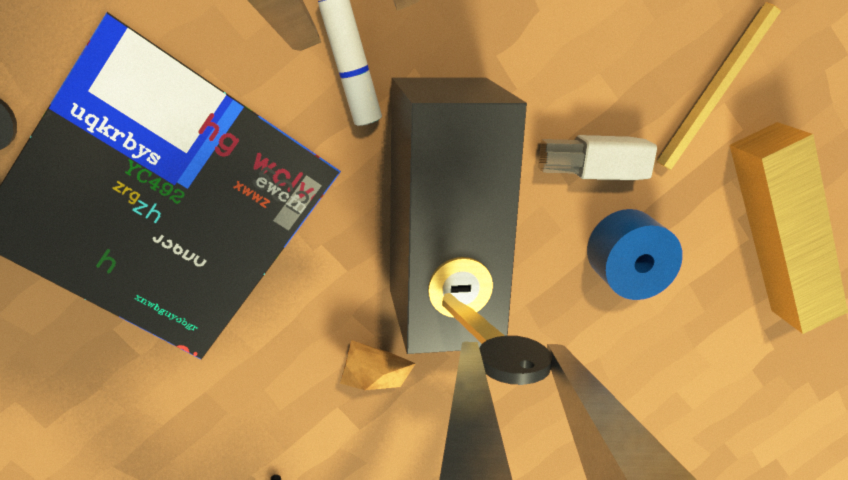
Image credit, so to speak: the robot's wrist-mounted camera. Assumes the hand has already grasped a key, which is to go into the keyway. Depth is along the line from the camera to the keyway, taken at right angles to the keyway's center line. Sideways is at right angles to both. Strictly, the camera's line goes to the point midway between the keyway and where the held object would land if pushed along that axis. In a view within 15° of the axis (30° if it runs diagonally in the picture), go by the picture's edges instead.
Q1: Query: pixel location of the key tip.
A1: [447, 296]
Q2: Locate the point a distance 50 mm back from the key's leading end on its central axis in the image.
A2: [531, 374]
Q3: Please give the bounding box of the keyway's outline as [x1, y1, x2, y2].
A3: [450, 284, 471, 293]
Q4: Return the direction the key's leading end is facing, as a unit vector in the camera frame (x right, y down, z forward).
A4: [-0.42, -0.35, 0.84]
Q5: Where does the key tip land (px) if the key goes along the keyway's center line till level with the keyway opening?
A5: [446, 294]
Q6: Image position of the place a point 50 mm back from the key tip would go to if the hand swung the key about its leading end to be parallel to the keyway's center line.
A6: [484, 382]
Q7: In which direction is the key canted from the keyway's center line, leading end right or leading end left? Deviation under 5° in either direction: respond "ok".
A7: left
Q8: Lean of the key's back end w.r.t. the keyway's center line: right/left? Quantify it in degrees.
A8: right, 14°
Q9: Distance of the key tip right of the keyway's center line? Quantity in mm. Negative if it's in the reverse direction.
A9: -5.2
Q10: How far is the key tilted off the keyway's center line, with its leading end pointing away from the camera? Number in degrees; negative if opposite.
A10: -6
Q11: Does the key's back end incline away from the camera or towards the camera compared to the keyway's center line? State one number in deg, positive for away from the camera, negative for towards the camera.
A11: 6
